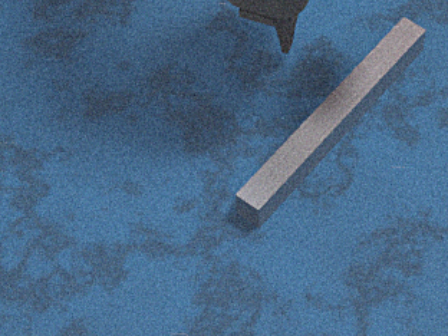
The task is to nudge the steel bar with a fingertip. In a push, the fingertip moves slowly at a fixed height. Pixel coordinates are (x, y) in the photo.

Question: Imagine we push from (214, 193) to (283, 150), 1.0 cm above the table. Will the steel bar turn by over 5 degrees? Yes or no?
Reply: No
